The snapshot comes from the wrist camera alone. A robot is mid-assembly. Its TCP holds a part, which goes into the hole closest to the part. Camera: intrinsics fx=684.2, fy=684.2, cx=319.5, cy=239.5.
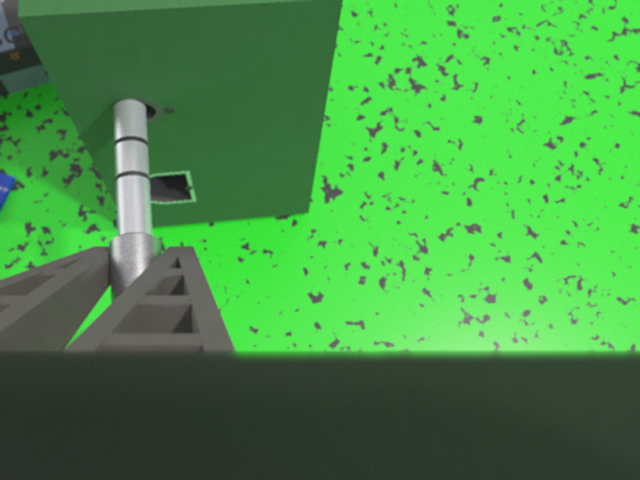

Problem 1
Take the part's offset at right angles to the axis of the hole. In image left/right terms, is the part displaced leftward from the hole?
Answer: Yes
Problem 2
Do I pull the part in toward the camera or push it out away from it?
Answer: Push it out away from the camera, 3.1 mm.
